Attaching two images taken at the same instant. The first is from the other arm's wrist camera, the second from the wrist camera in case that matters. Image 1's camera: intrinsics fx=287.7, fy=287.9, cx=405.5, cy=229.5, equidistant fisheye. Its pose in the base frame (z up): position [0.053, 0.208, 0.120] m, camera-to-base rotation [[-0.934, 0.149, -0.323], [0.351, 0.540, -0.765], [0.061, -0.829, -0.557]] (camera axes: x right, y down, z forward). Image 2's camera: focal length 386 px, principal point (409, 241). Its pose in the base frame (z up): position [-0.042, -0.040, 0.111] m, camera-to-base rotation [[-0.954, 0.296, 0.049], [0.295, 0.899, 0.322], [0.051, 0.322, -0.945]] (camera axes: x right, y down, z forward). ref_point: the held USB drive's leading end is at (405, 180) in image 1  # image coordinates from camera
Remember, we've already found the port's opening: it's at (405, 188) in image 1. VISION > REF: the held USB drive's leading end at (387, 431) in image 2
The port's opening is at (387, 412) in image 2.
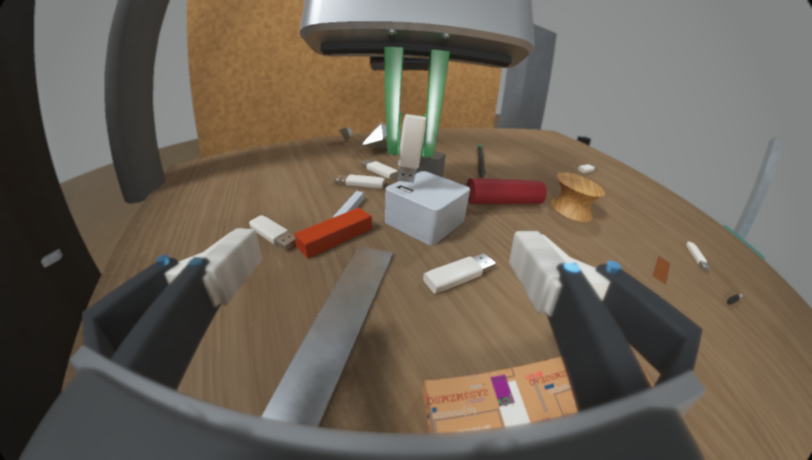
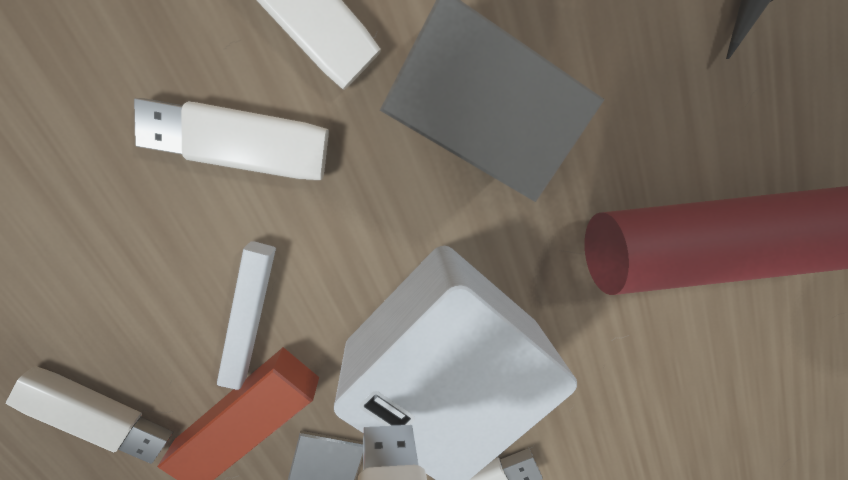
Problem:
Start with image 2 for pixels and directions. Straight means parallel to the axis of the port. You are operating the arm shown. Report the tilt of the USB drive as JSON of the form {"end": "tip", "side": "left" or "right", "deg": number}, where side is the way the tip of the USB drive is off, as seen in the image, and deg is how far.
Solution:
{"end": "tip", "side": "left", "deg": 4}
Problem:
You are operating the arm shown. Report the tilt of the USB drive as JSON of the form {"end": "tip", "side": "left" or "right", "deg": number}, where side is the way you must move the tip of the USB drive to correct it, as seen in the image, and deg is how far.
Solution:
{"end": "tip", "side": "right", "deg": 4}
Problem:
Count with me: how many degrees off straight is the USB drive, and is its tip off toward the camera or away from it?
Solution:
3 degrees, toward the camera.
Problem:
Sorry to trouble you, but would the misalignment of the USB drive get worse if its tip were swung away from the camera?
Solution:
No
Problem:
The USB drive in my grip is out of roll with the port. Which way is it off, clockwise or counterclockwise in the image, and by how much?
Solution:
Counterclockwise, by 38°.
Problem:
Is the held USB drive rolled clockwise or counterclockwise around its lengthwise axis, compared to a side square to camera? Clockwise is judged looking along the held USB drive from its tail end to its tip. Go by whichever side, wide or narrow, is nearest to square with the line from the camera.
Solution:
clockwise
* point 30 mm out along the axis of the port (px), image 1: (407, 149)
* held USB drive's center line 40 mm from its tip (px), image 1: (413, 127)
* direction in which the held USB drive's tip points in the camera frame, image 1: [-0.14, 0.79, 0.59]
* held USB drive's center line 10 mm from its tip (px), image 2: (390, 468)
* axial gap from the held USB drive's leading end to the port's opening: 6.6 mm
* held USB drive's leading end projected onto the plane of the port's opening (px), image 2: (387, 412)
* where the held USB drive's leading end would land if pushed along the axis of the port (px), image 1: (405, 188)
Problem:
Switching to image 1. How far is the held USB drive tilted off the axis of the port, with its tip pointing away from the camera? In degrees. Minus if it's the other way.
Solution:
3
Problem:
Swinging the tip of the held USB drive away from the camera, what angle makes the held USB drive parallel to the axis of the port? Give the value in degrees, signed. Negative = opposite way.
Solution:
-3
